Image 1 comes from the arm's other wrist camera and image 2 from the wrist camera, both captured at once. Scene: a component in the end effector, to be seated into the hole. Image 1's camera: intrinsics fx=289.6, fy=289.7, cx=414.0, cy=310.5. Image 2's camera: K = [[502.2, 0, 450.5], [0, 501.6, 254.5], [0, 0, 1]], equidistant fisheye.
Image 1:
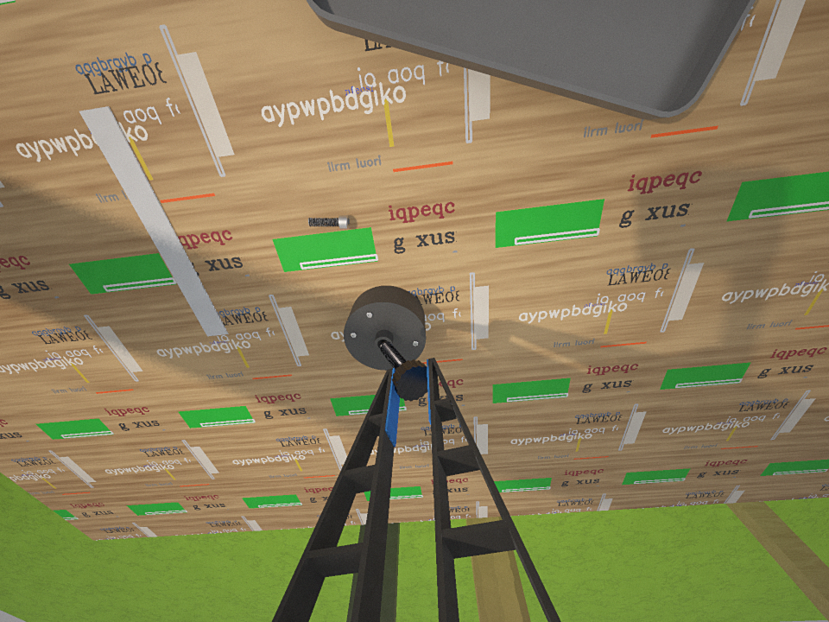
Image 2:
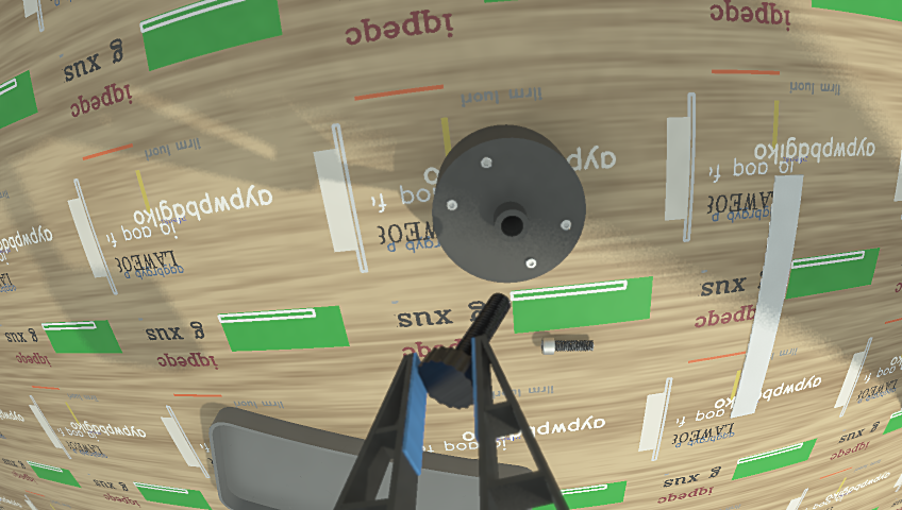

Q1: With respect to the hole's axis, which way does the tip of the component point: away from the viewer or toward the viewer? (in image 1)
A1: Away
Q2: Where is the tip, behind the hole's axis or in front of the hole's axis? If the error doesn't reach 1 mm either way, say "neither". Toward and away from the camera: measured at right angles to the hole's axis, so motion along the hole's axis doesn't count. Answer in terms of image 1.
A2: In front
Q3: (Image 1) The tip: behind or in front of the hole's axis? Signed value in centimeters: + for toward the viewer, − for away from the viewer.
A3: 1.78
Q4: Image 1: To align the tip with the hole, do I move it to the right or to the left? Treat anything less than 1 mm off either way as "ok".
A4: Left
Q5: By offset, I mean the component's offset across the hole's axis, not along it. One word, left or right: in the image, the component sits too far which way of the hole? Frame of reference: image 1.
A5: right
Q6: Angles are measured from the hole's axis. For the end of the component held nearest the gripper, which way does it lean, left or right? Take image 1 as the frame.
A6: right
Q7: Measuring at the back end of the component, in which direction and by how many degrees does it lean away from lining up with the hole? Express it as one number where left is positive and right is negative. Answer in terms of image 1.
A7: -23°
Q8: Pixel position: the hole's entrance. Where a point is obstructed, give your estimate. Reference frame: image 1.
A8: x=383, y=344
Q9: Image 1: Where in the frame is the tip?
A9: x=386, y=347
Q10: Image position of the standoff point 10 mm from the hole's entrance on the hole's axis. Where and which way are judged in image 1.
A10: x=381, y=353
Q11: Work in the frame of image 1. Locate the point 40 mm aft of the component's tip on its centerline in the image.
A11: x=413, y=381
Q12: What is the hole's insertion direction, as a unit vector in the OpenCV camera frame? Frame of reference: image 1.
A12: [0.00, -0.49, 0.87]
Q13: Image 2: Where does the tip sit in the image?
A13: x=500, y=301
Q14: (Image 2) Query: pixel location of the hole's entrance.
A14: x=512, y=226
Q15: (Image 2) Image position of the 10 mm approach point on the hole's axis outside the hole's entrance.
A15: x=514, y=236
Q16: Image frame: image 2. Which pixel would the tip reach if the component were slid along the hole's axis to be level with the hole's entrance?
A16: x=496, y=267
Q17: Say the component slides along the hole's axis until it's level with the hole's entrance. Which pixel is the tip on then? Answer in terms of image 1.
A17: x=389, y=323
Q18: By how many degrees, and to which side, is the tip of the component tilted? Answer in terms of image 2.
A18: 26° to the right
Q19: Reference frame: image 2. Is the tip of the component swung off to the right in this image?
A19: Yes.
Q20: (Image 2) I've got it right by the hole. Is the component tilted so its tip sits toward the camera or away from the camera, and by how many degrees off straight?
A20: Tip toward the camera, 4°
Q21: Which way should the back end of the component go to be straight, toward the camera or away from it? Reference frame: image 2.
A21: Toward the camera, by 4°.
